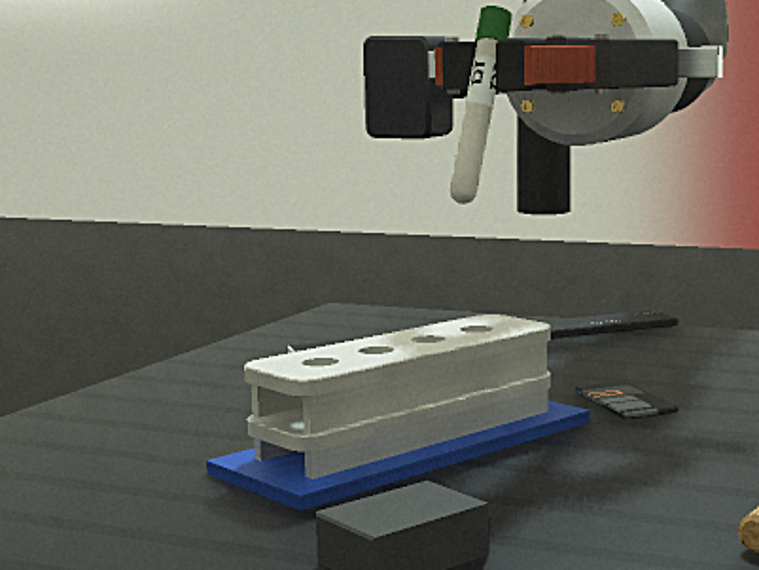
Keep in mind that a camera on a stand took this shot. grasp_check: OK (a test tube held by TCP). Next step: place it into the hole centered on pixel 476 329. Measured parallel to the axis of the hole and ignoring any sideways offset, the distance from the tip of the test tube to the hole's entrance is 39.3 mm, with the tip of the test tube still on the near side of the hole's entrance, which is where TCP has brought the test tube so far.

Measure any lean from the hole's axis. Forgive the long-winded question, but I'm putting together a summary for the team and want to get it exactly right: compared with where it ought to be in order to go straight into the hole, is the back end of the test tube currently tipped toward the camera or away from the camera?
Away
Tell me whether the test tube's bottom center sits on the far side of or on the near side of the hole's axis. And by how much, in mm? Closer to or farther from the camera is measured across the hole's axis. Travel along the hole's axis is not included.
Hard to tell from this view: somewhere between 14 mm to the near side and 2 mm to the near side. A closer look or another angle would help.
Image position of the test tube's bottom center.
(461,203)
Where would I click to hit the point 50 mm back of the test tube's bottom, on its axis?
(490,46)
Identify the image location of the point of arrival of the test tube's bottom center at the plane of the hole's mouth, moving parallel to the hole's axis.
(463,334)
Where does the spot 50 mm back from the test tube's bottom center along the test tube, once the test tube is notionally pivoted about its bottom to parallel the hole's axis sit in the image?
(457,28)
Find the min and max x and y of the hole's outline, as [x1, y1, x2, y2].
[459, 325, 493, 332]
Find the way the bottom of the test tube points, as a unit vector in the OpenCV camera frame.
[-0.16, 0.96, -0.24]
